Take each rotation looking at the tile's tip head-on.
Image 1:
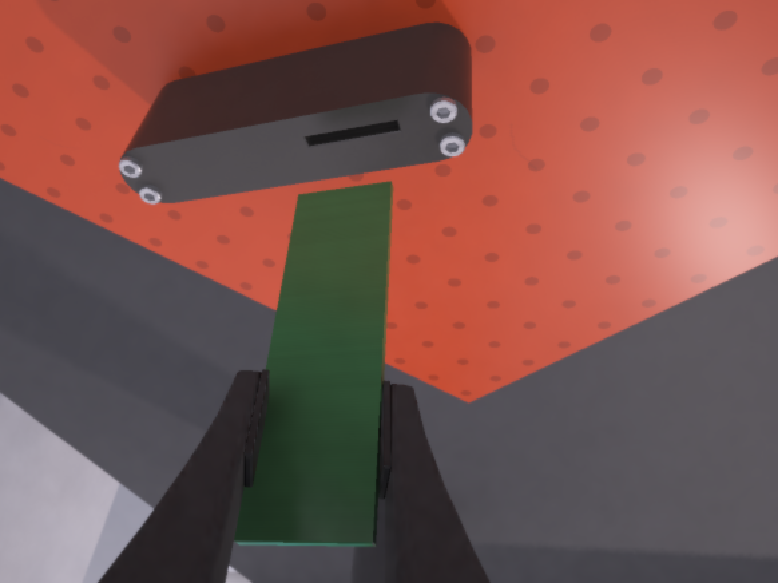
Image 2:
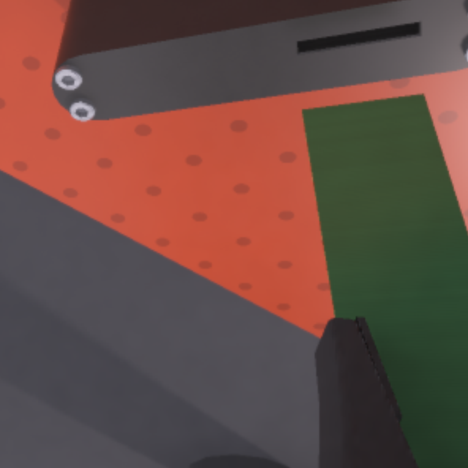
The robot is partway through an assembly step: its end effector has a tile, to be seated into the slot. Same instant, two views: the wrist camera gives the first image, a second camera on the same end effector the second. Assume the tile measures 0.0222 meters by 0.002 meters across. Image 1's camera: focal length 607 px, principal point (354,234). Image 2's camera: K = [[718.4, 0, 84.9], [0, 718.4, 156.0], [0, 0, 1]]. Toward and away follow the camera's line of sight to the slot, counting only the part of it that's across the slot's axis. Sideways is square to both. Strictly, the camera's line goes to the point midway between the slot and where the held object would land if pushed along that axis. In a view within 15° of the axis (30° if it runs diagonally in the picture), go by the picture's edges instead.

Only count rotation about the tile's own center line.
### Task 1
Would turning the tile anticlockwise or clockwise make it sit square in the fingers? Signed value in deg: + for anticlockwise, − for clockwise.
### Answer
20
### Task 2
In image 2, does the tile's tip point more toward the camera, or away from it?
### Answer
Away
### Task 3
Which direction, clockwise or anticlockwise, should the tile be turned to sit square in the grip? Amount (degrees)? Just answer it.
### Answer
Anticlockwise, 20°
